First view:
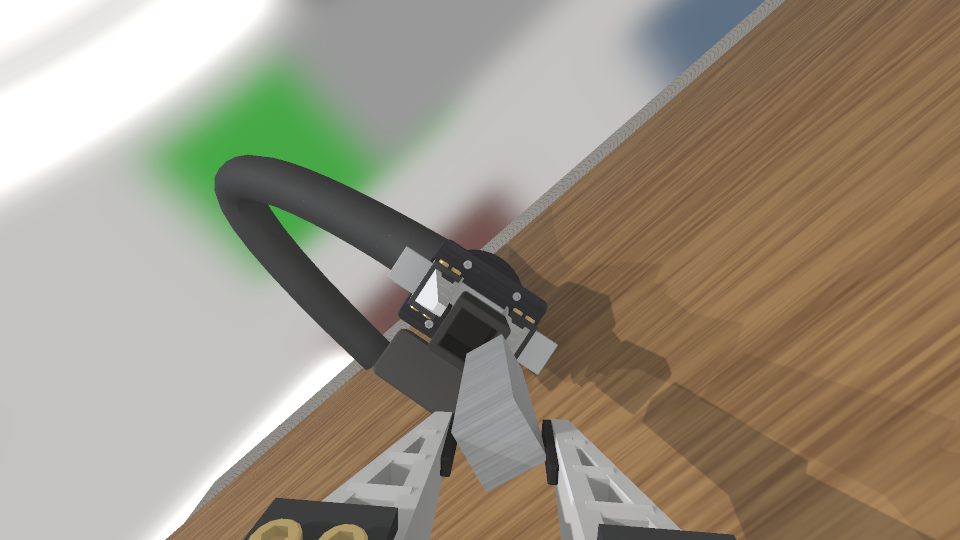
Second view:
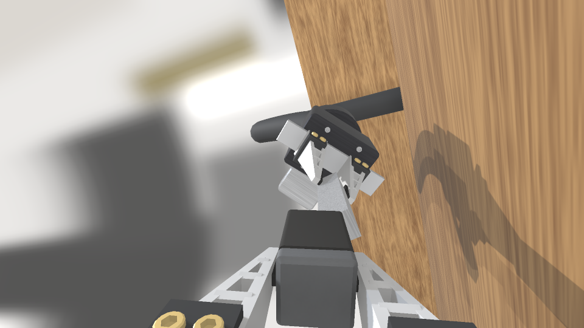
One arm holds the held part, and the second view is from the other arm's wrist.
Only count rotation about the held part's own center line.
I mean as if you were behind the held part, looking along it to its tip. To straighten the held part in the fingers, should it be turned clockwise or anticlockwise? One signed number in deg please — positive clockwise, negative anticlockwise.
32
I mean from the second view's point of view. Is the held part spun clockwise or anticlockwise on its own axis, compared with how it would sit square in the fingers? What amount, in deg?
32° clockwise
